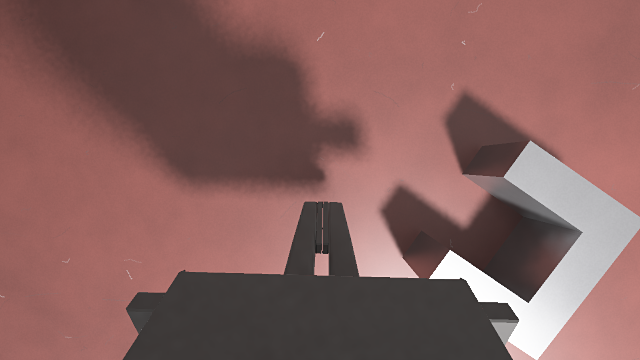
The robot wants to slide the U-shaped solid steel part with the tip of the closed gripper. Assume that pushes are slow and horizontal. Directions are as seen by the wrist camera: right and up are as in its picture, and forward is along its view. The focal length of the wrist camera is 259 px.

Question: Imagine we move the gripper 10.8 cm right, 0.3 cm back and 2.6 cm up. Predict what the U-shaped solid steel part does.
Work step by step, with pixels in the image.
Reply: The push goes from (323, 205) to (552, 150).
In the image, it goes mostly right.
The center of mass is at (514, 247).
The push's line passes above the center of mass.
Pushing right, above the center of mass, turns it clockwise.
Answer: It slides, and turns clockwise by about 45° (seen from above).
